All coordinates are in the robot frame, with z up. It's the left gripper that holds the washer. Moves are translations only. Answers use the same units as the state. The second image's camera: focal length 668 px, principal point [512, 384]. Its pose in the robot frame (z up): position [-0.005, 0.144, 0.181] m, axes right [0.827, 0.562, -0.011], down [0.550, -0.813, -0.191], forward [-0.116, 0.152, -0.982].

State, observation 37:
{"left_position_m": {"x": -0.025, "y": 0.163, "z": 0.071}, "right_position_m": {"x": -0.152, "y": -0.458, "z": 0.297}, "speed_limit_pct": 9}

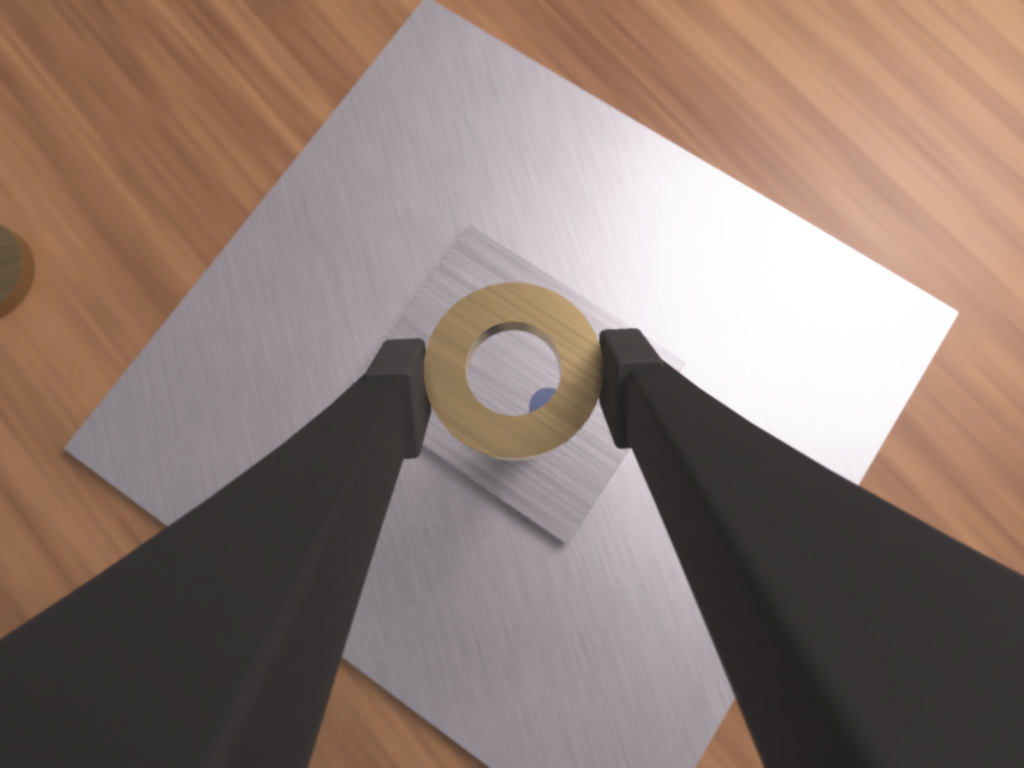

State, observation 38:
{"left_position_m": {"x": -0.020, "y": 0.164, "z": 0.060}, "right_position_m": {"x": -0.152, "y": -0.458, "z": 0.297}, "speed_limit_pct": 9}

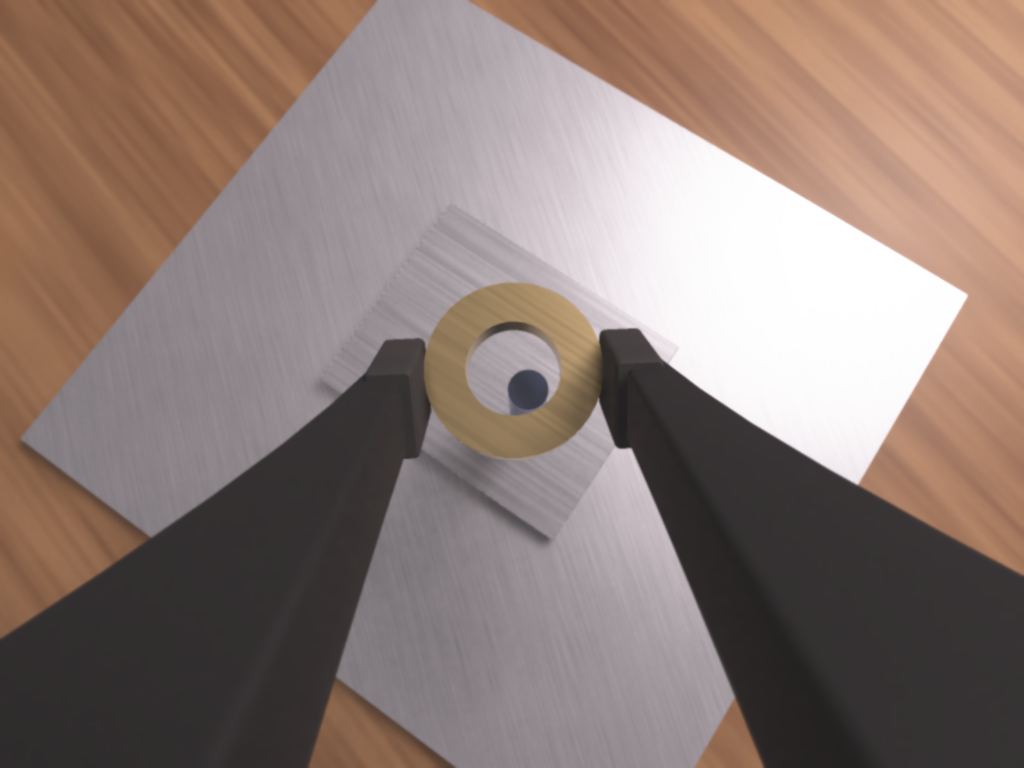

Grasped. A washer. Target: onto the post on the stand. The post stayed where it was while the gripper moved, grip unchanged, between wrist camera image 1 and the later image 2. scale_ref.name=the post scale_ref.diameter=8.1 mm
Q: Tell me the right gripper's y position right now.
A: -0.458
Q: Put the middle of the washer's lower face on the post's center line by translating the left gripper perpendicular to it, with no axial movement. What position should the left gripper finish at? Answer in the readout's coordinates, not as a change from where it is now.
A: {"x": -0.017, "y": 0.165, "z": 0.060}
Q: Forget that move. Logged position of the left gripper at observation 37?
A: {"x": -0.025, "y": 0.163, "z": 0.071}
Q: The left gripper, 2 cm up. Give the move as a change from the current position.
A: {"x": 0.000, "y": 0.000, "z": 0.020}
